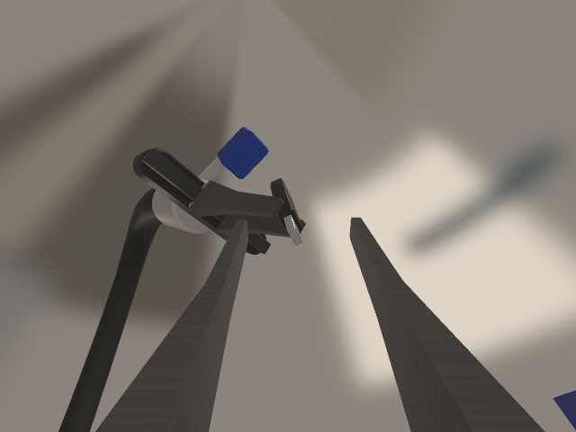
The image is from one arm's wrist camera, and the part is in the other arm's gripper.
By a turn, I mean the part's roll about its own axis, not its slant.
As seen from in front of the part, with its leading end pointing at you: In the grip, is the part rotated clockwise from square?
yes
